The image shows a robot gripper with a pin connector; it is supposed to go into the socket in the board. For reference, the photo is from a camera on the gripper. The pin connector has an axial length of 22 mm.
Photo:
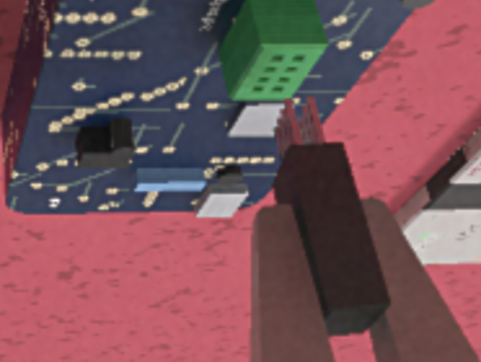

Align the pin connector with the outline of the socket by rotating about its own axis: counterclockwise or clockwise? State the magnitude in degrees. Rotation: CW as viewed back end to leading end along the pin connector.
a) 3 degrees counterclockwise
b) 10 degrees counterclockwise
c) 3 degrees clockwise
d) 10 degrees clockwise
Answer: d

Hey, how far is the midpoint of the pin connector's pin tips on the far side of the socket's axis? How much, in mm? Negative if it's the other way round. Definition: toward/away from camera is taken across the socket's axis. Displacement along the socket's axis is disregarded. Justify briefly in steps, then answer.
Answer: Leading end at [292, 113], socket at [277, 74]
Gap along the axis ≈ 4.8 mm
Pushed straight in, it lands at [282, 75]
Its miss has a component of 1.7 px away from the camera
Scale that way ≈ 3.81 px/mm
Offset = 1.7 / 3.81 = 0.4 mm
Answer: +0.4
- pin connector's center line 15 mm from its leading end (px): [328, 250]
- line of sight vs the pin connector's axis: 68 degrees
